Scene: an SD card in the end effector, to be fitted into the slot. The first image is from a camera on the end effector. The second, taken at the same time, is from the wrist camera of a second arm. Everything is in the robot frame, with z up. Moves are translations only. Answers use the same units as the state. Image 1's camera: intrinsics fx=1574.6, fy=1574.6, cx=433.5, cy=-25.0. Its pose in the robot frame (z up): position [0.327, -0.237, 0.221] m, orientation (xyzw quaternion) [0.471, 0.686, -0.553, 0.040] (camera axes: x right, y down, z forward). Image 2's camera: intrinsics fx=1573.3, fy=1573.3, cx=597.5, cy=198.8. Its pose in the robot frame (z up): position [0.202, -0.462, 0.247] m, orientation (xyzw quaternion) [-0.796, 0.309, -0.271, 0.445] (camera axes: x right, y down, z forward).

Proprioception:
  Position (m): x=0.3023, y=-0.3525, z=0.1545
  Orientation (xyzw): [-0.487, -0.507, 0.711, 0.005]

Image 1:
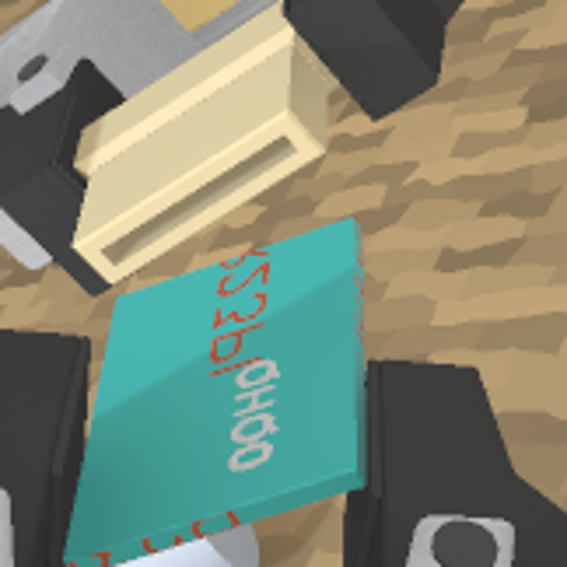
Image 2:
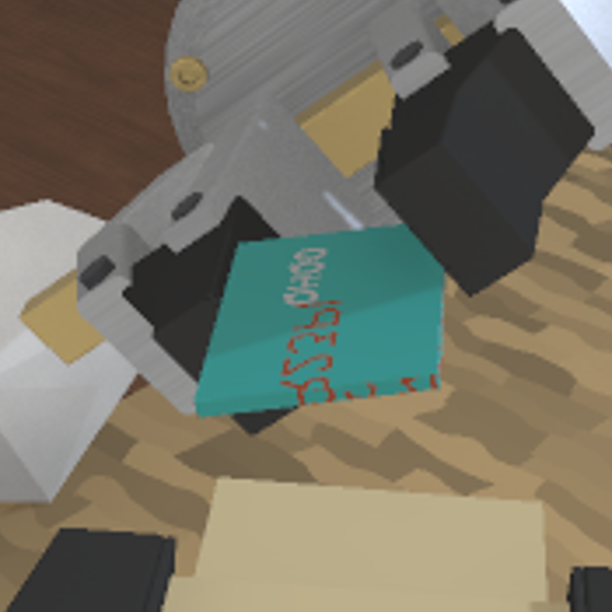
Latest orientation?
[-0.487, -0.507, 0.711, 0.005]
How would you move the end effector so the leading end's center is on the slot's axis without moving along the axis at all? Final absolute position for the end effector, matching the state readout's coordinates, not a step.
x=0.3074, y=-0.3575, z=0.1540
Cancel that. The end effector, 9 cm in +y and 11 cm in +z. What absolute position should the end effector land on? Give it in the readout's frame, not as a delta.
x=0.3023, y=-0.2625, z=0.2645
